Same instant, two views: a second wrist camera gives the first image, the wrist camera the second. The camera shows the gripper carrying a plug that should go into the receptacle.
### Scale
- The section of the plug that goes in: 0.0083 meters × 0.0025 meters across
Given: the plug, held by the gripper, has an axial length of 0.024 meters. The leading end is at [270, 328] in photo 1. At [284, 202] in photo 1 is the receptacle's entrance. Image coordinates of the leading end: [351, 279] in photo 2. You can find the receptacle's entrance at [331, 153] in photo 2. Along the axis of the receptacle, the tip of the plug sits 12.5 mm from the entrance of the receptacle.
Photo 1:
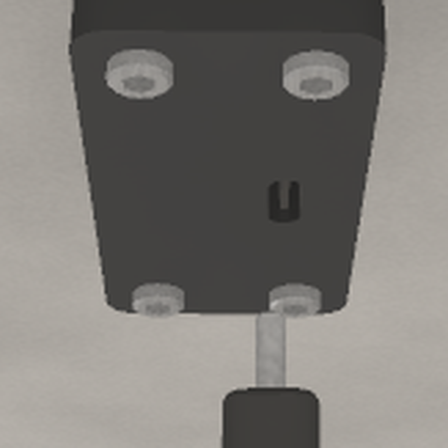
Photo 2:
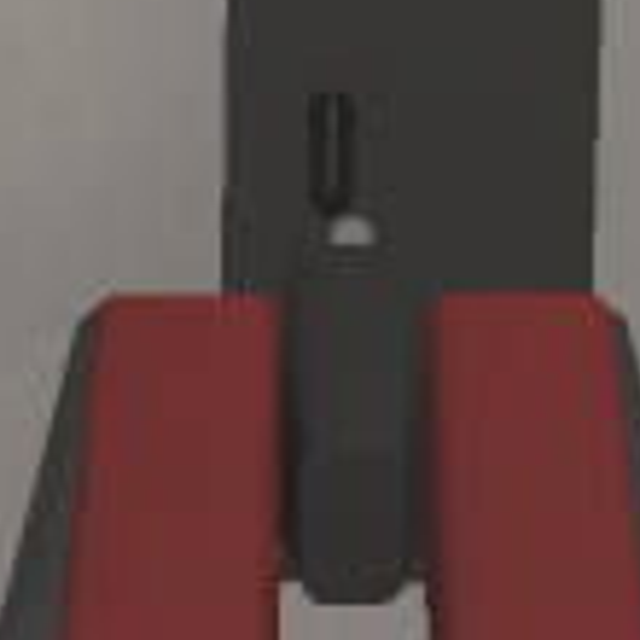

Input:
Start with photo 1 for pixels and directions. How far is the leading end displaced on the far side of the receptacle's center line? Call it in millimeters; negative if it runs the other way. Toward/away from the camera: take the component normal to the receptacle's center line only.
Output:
-2.1
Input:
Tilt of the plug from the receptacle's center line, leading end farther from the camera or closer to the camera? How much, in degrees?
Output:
0°
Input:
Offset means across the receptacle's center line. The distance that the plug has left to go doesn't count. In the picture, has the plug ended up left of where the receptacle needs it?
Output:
Yes
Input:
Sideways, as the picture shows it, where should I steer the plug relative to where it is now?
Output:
Further right
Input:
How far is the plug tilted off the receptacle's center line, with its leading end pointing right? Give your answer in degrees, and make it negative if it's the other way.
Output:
0
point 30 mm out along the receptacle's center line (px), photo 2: [327, 412]
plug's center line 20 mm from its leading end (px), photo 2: [352, 475]
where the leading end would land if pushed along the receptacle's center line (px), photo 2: [351, 183]
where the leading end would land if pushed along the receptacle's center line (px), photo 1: [270, 192]
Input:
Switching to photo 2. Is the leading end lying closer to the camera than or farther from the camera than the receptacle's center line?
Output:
farther
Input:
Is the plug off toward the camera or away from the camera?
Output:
away from the camera
